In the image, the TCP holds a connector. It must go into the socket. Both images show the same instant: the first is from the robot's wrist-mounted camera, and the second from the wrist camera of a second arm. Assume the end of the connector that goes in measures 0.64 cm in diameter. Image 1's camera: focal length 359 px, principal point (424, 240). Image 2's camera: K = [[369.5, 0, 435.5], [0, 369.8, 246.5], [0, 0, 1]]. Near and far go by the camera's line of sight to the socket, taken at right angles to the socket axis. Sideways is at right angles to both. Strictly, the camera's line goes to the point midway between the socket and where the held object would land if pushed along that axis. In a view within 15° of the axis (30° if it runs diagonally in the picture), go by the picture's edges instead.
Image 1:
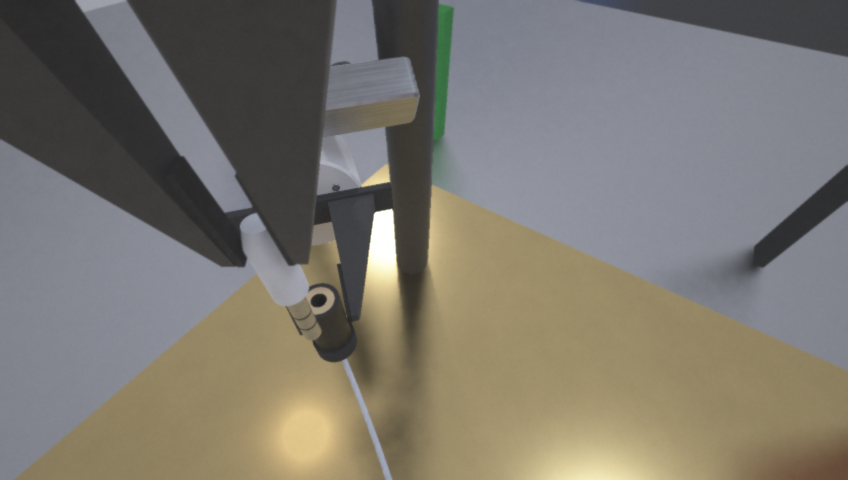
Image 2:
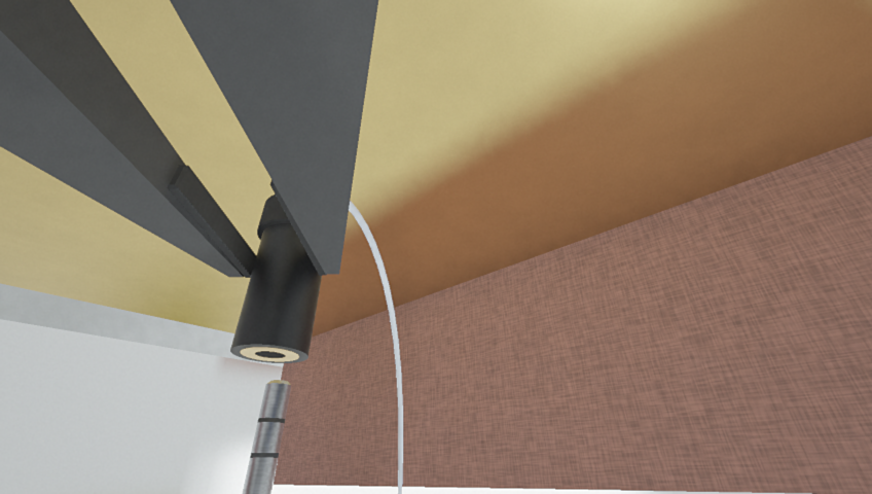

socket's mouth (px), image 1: (318, 300)
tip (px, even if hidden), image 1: (313, 333)
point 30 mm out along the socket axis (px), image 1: (299, 255)
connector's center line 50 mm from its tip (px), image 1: (269, 249)
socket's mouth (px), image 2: (270, 354)
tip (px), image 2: (279, 381)
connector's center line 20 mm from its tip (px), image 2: (261, 470)
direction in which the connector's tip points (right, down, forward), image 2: [-0.01, -0.86, 0.51]
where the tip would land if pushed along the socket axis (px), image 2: (281, 370)
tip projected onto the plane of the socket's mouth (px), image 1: (315, 337)
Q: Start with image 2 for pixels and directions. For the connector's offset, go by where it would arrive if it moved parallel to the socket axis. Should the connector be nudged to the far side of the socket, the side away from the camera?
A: No
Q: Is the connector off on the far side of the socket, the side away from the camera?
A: Yes
